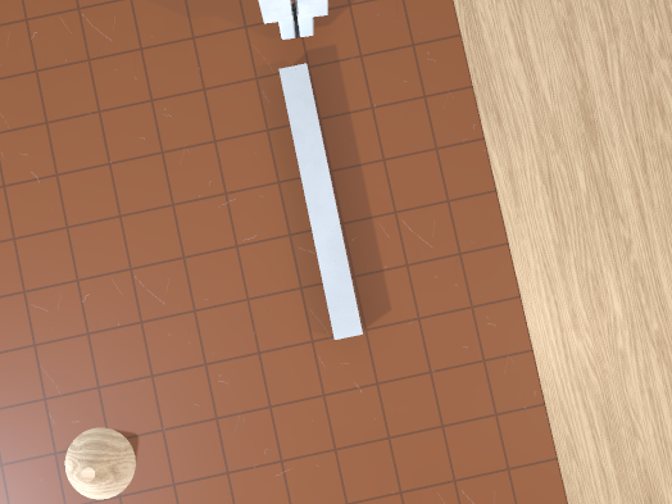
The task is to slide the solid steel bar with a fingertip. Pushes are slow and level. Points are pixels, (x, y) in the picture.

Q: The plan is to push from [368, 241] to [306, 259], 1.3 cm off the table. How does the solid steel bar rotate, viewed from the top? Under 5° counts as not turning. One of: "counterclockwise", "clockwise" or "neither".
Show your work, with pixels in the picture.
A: In the picture, it goes mostly left.
The center of mass is at [320, 201].
The push's line passes below the center of mass.
Pushing left, below the center of mass, turns it clockwise.
Answer: clockwise
